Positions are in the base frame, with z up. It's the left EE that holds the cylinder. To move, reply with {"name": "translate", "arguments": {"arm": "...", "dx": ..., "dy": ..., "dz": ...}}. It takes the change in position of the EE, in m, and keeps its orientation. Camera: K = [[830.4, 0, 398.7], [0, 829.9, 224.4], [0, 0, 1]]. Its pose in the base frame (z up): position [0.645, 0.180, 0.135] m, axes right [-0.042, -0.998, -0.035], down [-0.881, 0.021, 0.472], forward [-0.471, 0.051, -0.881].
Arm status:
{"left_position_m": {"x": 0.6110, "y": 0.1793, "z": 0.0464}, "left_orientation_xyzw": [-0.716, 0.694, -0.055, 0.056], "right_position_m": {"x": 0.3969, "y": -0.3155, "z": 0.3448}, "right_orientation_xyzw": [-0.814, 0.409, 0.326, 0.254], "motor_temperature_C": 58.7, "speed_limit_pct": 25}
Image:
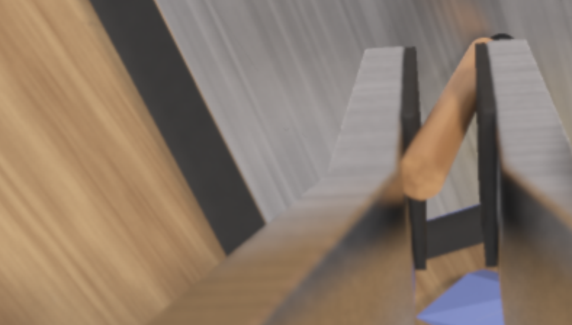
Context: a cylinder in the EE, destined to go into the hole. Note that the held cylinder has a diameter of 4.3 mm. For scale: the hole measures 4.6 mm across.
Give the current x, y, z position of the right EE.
{"x": 0.3969, "y": -0.3155, "z": 0.3448}

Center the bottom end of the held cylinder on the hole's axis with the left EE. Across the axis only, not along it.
{"name": "translate", "arguments": {"arm": "left", "dx": -0.0001, "dy": -0.0024, "dz": 0.0000}}

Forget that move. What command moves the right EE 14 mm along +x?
{"name": "translate", "arguments": {"arm": "right", "dx": 0.0140, "dy": 0.0000, "dz": 0.0000}}
